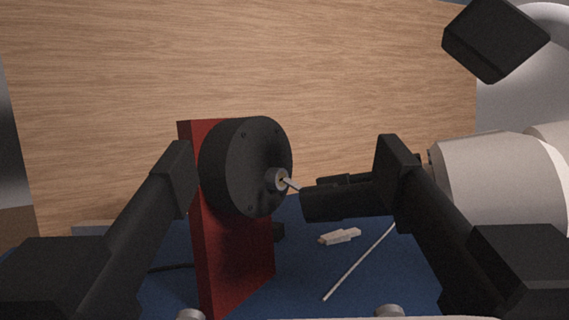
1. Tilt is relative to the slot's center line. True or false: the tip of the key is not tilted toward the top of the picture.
False

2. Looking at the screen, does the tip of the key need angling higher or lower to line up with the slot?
Lower

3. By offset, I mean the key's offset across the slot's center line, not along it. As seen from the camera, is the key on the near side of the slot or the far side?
near

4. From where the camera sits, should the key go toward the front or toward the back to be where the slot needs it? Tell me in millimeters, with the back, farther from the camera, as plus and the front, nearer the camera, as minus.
+20.7 mm

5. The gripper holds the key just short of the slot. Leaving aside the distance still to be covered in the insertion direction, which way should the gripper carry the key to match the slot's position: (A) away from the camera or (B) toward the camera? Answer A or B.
A

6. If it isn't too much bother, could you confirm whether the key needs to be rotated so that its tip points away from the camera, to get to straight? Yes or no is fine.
No

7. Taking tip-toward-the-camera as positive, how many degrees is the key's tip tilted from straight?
-8 degrees

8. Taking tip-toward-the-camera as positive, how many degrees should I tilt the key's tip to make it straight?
8 degrees
